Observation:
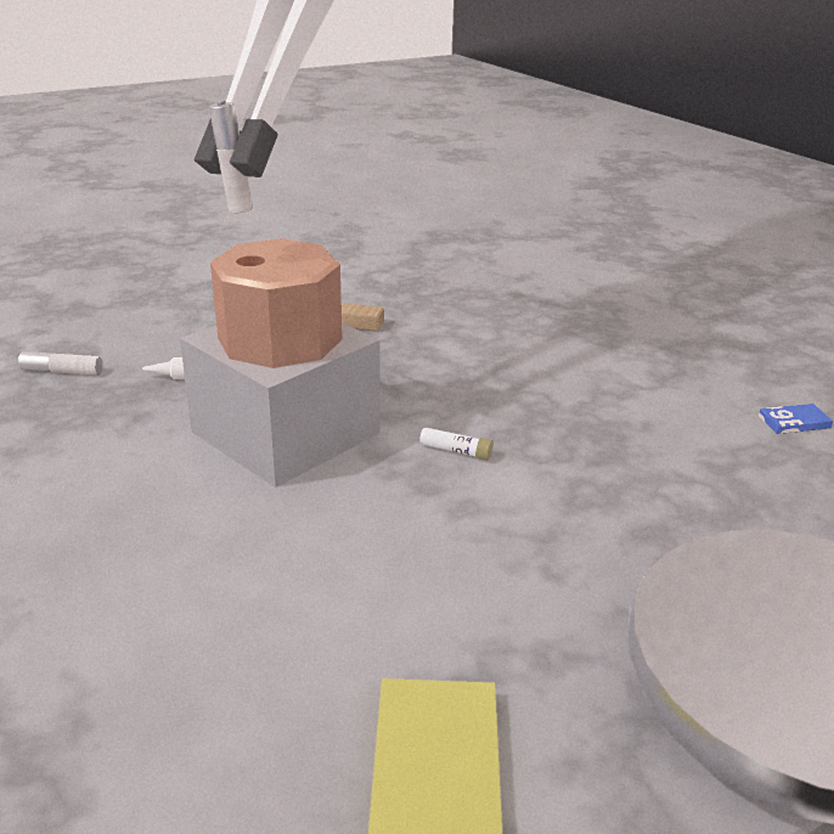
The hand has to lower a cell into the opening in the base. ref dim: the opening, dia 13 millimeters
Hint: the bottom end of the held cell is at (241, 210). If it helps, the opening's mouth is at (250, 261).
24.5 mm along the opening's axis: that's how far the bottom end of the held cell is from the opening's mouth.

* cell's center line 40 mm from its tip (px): (223, 114)
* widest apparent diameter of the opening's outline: 29 px
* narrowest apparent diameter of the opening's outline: 11 px
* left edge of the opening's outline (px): (235, 261)
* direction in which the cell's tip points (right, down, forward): [0.09, 0.88, 0.47]
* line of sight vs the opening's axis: 69°
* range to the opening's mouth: 42.5 cm
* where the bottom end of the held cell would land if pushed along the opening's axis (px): (245, 263)

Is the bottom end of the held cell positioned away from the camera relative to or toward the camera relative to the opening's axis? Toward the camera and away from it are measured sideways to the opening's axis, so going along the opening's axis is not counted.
toward

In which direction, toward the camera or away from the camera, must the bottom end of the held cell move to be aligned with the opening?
away

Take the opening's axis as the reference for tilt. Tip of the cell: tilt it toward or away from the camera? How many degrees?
Away, 4°

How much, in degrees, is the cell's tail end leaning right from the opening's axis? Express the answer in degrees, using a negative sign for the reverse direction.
-6

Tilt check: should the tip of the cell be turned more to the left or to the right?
left
